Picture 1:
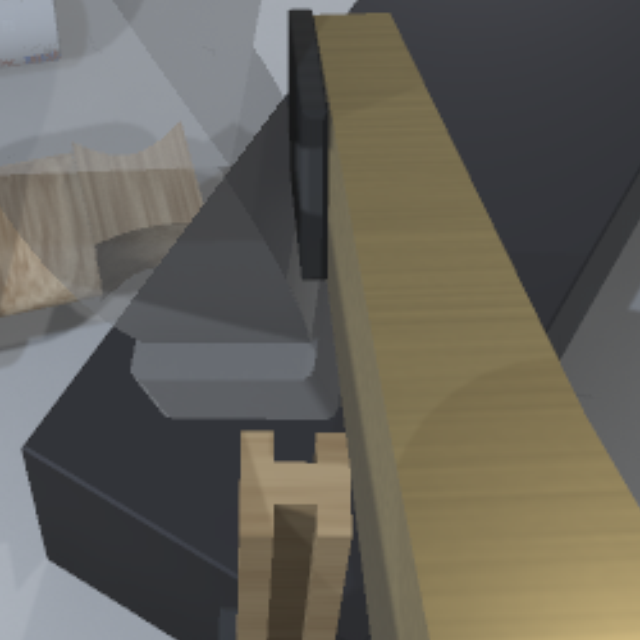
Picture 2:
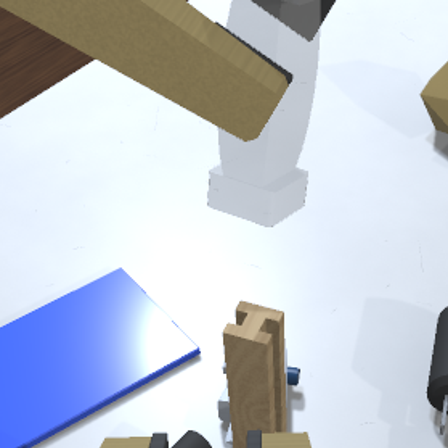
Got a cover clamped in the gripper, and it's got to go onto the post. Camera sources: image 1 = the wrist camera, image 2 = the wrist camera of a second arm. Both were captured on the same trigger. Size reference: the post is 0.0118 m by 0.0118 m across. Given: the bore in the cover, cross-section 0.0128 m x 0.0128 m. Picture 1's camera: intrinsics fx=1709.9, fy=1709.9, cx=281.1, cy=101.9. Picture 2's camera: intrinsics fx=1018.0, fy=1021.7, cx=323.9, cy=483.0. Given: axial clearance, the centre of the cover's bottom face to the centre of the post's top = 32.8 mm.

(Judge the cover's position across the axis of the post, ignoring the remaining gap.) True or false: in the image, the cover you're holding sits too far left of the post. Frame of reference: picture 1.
True
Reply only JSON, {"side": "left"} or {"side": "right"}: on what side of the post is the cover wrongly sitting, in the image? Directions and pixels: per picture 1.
{"side": "left"}
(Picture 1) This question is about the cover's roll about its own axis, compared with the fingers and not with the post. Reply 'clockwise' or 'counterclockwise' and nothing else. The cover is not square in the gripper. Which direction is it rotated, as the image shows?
clockwise
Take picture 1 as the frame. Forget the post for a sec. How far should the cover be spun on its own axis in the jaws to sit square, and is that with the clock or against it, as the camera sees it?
11.5 degrees against the clock
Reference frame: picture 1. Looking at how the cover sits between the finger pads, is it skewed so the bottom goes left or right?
right
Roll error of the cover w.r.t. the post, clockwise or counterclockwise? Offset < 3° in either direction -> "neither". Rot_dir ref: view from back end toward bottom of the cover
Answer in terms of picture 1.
clockwise
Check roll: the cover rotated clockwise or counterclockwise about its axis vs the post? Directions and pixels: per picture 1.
clockwise
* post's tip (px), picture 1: (295, 483)
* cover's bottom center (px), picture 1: (261, 335)
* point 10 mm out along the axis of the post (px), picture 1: (298, 444)
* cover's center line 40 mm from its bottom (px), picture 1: (99, 84)
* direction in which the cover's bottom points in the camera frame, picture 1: [0.29, 0.57, 0.77]
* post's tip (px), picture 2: (253, 321)
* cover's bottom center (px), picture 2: (256, 206)
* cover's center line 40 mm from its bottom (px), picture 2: (275, 17)
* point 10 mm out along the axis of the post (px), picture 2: (251, 292)
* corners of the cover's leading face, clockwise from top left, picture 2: (205, 206), (243, 185), (306, 206), (270, 229)
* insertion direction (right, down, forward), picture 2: [-0.02, 0.58, 0.82]
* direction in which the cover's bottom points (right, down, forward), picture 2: [-0.14, 0.78, 0.61]
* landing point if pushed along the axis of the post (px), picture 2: (261, 310)
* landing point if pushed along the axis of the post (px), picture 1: (255, 478)
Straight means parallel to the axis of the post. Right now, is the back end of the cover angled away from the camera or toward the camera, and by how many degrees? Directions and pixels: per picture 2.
Away from the camera, 16.4 degrees
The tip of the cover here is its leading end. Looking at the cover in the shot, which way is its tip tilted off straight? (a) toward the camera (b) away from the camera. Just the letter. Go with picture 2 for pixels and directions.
a
